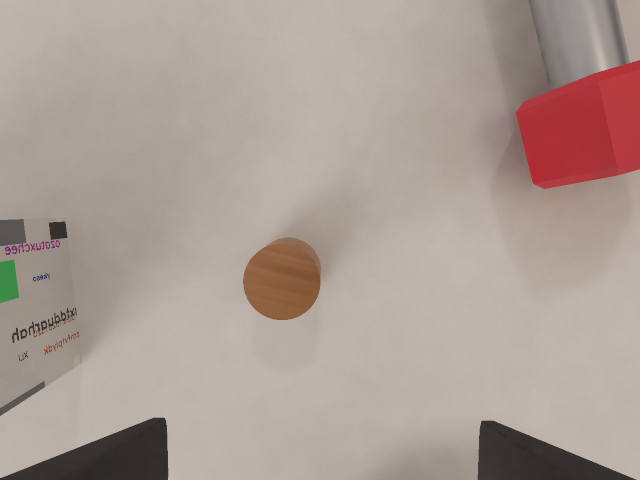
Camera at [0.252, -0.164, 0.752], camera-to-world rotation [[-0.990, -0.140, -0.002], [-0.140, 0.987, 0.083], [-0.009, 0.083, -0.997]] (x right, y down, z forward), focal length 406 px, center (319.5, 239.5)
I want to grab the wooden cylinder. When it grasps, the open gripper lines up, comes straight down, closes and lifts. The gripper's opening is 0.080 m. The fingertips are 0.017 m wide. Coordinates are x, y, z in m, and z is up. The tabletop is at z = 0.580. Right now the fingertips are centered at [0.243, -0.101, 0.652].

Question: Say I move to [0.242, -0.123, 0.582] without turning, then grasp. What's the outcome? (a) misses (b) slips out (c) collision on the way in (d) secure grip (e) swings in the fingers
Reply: d

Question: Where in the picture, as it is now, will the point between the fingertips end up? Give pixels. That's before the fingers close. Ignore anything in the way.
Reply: [332, 305]

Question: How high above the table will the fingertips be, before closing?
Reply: 0.002 m
